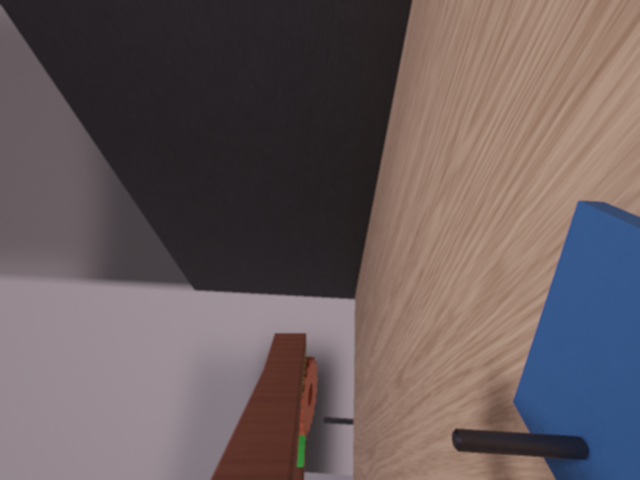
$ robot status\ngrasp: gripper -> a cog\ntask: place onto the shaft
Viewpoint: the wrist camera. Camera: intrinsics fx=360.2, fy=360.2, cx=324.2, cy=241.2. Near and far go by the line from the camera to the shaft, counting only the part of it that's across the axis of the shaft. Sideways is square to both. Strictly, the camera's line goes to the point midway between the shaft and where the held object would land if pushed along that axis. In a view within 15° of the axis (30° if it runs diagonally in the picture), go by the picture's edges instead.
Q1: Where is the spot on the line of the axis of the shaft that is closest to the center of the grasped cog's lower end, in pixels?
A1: (306, 430)

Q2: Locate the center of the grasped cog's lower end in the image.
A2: (310, 394)

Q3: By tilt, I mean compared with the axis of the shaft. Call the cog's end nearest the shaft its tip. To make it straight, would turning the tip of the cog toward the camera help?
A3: No

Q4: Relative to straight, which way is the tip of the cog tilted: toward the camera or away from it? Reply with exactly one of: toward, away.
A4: toward

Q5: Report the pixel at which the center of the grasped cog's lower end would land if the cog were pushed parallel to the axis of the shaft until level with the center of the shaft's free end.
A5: (441, 402)

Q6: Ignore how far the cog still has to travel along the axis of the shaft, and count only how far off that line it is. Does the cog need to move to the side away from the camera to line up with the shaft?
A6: No

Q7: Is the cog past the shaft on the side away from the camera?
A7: Yes

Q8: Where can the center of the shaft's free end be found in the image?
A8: (453, 439)

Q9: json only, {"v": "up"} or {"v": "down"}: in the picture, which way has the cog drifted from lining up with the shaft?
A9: {"v": "up"}

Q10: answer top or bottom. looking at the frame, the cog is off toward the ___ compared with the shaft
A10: top

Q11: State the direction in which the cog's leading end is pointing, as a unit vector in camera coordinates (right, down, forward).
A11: [0.98, 0.03, -0.17]

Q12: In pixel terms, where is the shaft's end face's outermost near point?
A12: (456, 440)

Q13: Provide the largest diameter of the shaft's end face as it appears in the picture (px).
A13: 16 px

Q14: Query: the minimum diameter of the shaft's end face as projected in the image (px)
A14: 5 px

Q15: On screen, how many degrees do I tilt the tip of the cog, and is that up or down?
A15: 2.6°, up

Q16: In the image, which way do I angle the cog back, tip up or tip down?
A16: Tip up

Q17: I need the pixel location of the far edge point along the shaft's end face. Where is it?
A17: (451, 439)
